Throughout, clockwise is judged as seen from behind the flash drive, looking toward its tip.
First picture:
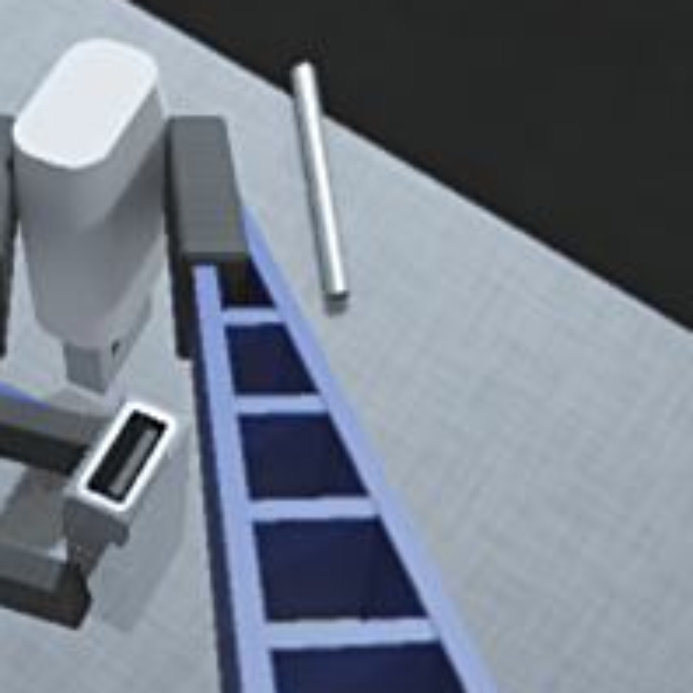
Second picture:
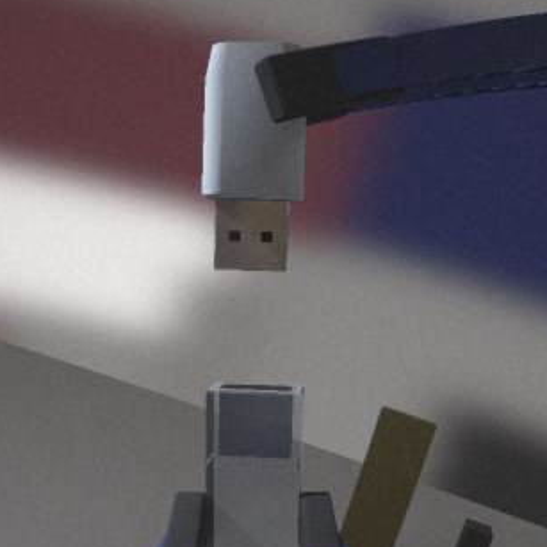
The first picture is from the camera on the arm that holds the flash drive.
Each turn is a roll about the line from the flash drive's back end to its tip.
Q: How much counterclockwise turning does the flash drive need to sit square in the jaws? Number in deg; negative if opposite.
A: +27.3
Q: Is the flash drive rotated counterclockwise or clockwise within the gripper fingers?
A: clockwise
